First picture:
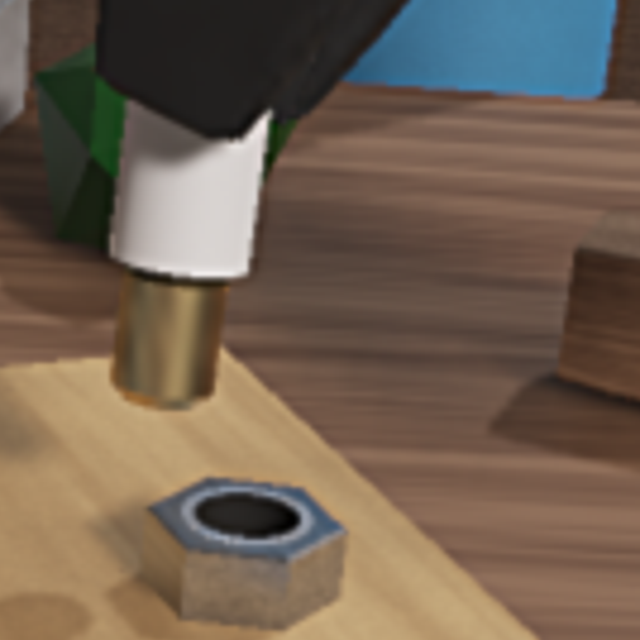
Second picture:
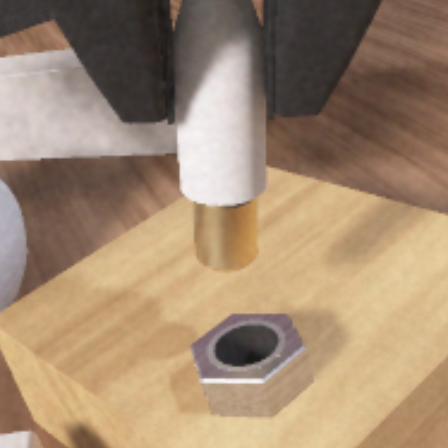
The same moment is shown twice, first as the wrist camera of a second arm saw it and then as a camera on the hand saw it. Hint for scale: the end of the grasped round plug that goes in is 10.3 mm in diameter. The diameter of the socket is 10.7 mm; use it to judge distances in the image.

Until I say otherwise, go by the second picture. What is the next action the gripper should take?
Swing the grasped round plug's tail end 10° to the left, pivoting on its lower end. Shift the grasped round plug 9.7 mm toward the viewer. Then guide it straight in.

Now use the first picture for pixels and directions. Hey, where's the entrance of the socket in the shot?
[246, 515]

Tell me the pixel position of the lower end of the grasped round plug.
[159, 401]

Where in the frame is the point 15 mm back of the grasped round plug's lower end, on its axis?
[179, 250]

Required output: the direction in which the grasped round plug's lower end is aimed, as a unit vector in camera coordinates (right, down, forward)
[-0.13, 0.95, 0.29]

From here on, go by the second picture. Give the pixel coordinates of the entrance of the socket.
[246, 345]

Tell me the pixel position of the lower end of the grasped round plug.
[227, 260]

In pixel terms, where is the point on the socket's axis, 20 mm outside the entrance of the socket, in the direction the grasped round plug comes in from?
[219, 241]

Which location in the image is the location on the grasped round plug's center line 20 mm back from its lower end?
[222, 150]

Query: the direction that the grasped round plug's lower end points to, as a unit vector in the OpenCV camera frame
[0.02, 0.88, 0.47]

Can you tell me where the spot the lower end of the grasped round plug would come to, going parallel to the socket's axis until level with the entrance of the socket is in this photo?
[240, 311]

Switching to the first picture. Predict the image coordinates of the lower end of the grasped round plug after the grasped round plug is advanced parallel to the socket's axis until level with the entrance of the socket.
[152, 498]

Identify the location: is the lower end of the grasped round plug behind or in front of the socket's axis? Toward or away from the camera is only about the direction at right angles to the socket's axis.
Behind
